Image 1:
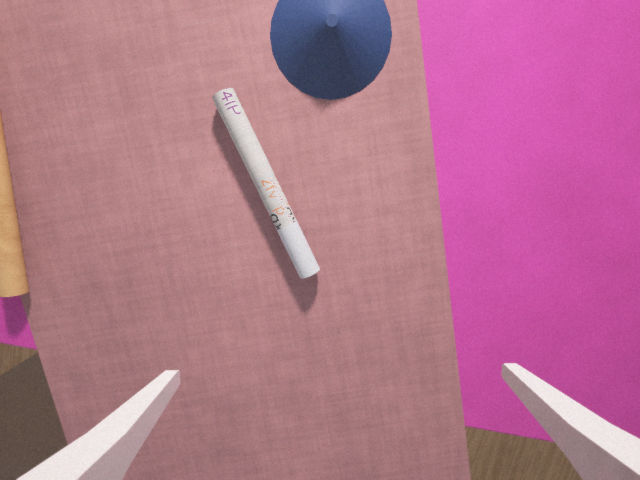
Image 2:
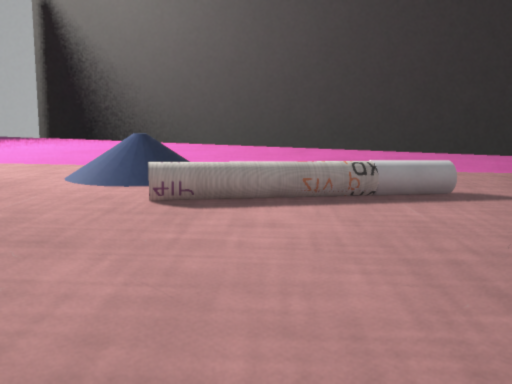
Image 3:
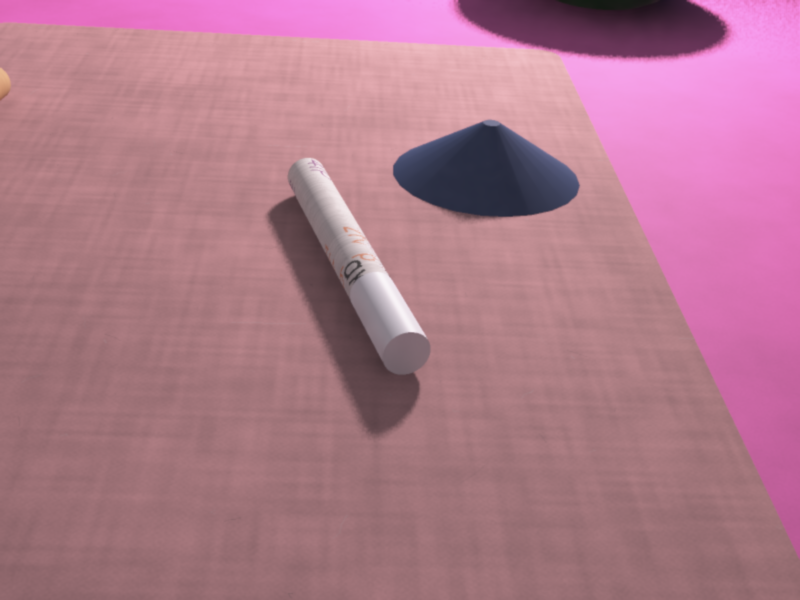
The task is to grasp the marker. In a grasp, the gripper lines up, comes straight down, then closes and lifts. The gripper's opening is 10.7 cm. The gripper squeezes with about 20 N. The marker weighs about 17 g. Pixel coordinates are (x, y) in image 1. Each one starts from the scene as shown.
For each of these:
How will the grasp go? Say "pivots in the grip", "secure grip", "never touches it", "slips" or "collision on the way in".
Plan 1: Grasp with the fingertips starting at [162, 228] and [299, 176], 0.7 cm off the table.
secure grip
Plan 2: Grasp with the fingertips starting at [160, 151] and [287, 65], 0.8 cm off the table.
secure grip
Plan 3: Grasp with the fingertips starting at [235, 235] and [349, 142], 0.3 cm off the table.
secure grip
